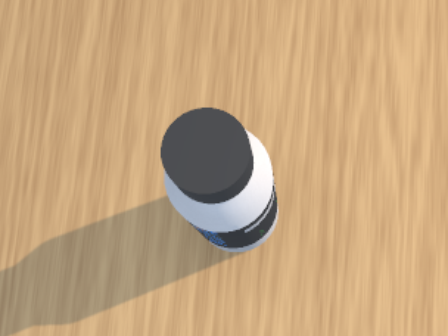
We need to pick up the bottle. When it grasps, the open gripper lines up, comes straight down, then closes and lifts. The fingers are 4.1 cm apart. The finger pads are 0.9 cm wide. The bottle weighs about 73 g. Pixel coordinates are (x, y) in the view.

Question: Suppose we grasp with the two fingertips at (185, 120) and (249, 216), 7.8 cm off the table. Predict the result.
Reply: It's held firmly, and lifts cleanly.
